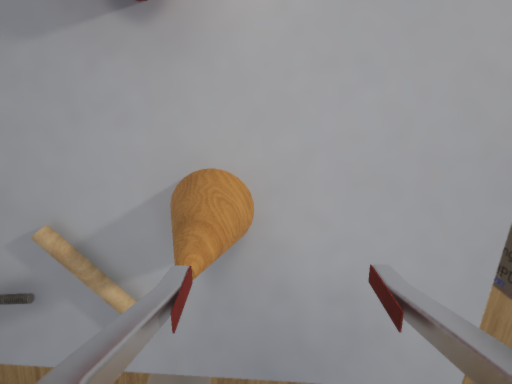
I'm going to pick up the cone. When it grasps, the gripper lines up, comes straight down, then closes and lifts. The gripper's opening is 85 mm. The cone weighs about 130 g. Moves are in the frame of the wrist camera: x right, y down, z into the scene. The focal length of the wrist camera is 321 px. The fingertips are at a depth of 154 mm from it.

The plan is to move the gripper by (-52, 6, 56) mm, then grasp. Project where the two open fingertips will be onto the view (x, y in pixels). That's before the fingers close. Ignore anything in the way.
(128, 262) and (258, 261)

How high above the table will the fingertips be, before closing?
96 mm

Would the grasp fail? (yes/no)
no
